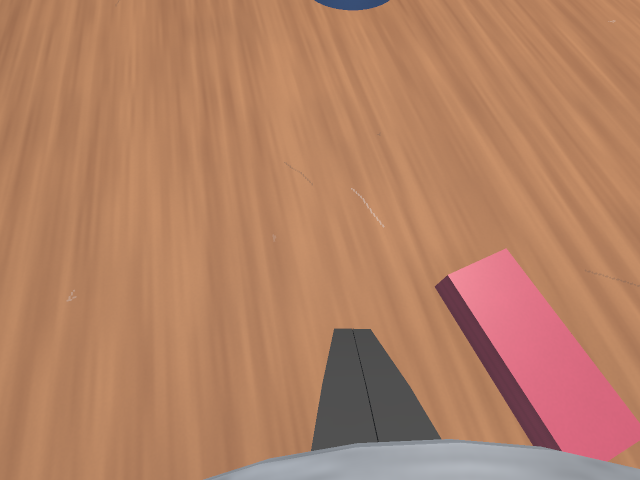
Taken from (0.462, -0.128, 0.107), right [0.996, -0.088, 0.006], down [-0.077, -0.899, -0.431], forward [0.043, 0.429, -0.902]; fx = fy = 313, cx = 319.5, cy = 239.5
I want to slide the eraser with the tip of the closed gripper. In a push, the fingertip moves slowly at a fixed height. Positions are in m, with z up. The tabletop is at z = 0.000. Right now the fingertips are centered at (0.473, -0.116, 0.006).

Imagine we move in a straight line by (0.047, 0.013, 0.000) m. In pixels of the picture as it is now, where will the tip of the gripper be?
(484, 290)

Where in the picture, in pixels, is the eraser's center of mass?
(524, 349)

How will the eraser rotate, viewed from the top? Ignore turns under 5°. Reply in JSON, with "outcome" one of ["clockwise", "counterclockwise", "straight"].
{"outcome": "clockwise"}

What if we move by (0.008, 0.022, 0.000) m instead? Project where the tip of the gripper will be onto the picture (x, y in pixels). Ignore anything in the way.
(366, 273)

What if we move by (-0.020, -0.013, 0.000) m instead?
(287, 394)

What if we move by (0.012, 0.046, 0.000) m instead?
(367, 211)

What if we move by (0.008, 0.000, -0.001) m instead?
(375, 340)

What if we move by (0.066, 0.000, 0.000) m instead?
(558, 323)
